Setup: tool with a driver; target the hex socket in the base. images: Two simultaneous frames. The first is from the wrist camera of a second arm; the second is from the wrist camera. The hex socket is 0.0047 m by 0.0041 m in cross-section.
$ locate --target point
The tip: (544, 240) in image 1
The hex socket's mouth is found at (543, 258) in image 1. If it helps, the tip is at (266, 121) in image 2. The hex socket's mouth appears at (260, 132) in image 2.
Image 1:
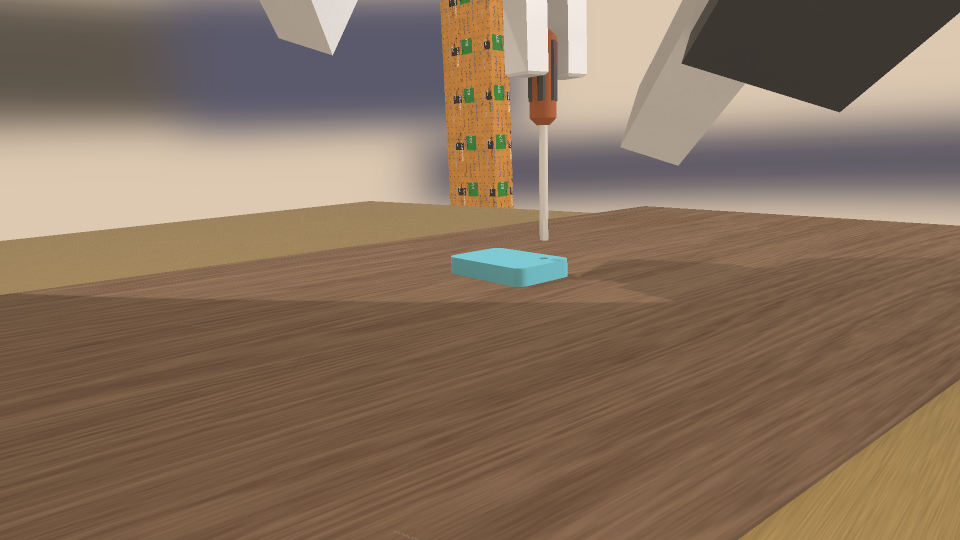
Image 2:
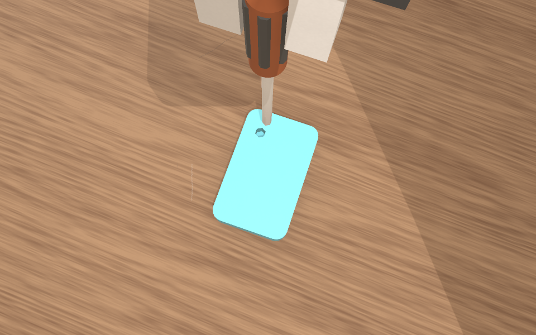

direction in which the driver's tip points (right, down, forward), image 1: [0.03, 0.98, 0.19]
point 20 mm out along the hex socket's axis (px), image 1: (542, 215)
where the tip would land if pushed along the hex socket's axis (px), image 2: (266, 128)

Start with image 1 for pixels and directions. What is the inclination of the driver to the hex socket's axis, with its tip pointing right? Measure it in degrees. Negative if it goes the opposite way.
-1
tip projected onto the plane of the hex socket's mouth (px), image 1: (544, 259)

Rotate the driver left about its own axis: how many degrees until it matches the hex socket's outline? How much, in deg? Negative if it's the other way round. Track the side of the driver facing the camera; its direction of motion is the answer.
0

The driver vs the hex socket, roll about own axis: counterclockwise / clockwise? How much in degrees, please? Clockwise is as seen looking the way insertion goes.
0°
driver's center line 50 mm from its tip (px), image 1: (543, 128)
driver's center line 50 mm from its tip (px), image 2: (267, 66)

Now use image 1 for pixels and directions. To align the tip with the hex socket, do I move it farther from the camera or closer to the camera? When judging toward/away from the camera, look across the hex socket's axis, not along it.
farther

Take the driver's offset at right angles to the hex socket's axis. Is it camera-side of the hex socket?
Yes.
